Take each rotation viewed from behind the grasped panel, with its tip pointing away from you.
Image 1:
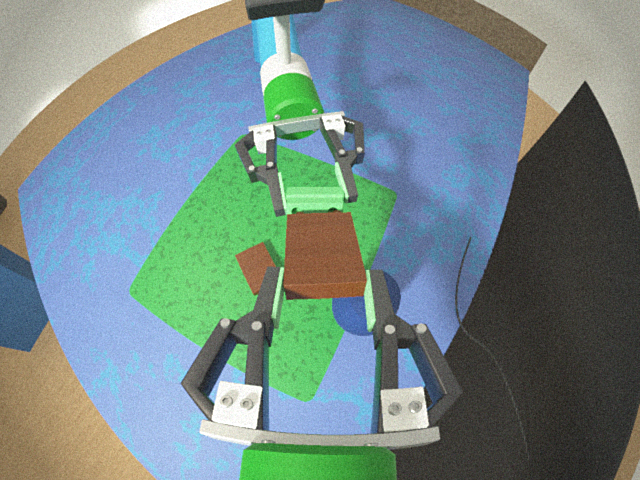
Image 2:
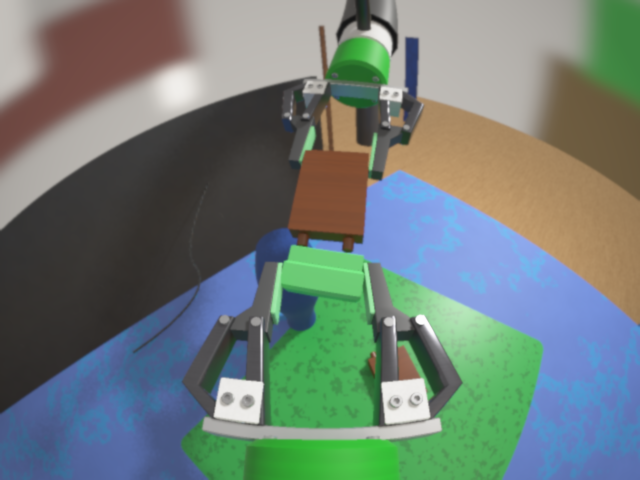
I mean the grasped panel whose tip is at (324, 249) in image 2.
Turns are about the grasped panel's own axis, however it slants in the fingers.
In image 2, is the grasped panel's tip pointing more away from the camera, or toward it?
Toward
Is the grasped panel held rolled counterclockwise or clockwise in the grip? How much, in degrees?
0°
